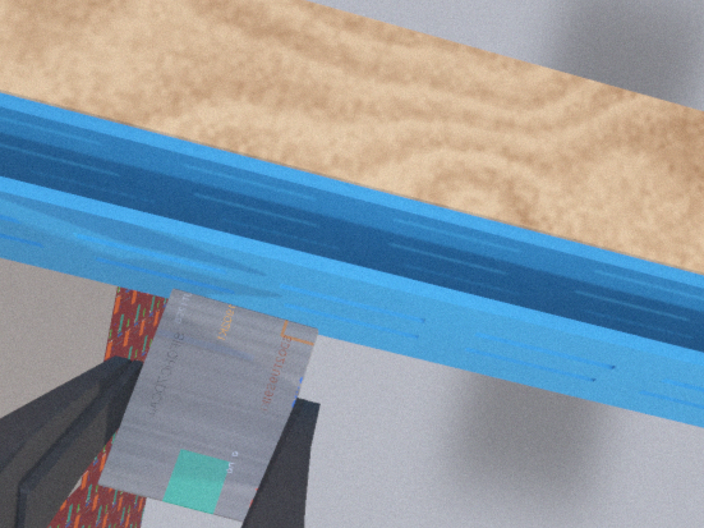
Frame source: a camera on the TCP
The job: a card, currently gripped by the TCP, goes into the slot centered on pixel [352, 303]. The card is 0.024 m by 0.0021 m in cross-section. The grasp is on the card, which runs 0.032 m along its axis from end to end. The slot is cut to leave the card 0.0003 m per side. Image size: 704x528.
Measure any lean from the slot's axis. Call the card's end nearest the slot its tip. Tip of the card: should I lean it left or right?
Left.
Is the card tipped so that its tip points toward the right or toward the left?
Its tip points toward the right.
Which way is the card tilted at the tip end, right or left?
Right
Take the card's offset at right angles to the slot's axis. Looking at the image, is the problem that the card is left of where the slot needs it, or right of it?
It's left of it.
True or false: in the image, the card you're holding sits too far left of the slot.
True
